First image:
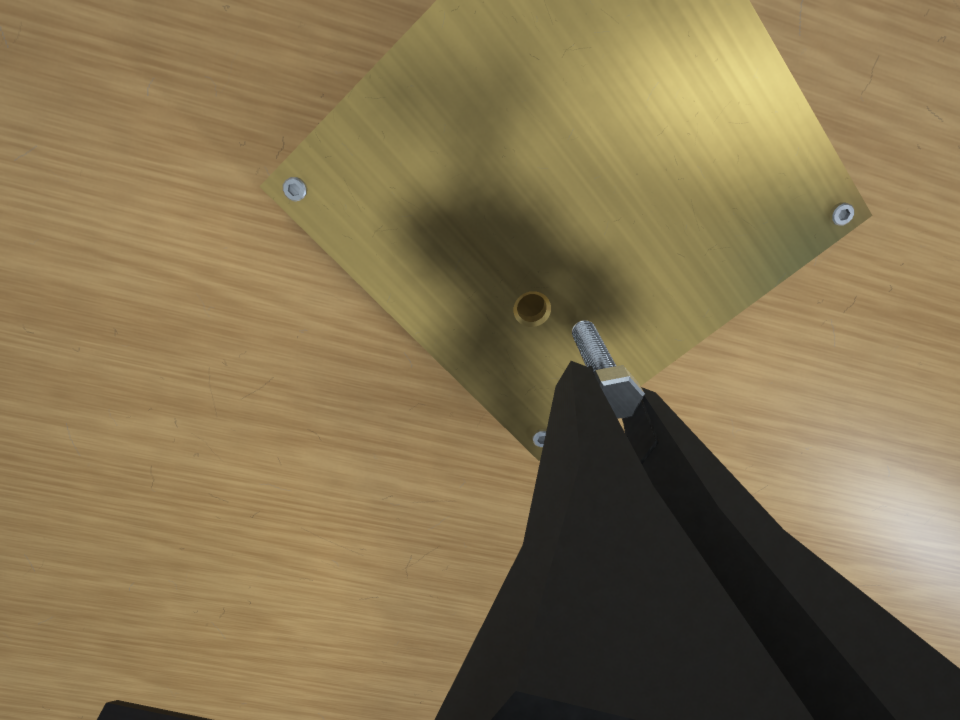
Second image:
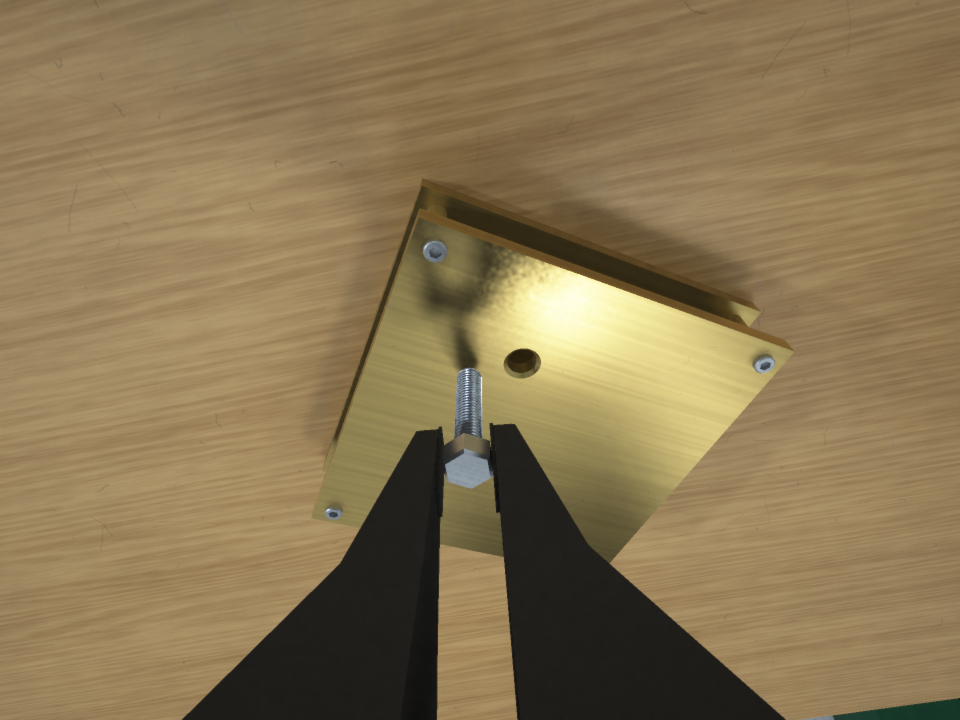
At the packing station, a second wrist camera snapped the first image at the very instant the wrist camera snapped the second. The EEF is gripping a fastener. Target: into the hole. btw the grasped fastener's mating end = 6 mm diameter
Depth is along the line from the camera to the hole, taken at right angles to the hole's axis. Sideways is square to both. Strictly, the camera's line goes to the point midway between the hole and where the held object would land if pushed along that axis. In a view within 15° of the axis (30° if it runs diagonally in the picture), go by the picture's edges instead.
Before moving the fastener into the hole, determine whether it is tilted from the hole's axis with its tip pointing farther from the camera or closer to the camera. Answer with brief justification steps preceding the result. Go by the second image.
If it were straight, the fastener would be seen about 38° from end-on
It's seen about 35° from end-on
Its back end leans 38 - 35 = 3° closer to the camera, so its tip points farther from the camera
Answer: farther

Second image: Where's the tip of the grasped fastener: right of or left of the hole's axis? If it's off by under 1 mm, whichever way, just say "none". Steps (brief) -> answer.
Tip at (469, 377), hole at (522, 363)
Gap along the axis ≈ 3.0 mm
Pushed straight in, it lands at (468, 369)
Its miss has a component of 53.8 px left
Scale that way ≈ 4.12 px/mm
Offset = 53.8 / 4.12 = 13.1 mm
Answer: left

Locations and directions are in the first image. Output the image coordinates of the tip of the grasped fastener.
(583, 330)

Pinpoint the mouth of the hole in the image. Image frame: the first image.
(532, 309)

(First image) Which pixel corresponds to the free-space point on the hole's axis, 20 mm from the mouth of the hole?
(543, 340)

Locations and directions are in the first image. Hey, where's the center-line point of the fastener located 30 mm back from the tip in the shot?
(615, 396)

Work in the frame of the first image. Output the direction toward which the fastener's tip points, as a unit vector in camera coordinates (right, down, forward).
[-0.05, -0.47, 0.88]

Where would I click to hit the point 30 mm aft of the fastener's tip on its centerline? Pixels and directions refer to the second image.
(468, 465)

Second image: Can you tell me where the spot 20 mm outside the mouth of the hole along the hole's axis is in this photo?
(532, 419)

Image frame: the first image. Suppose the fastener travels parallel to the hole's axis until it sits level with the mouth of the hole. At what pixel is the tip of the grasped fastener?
(581, 326)
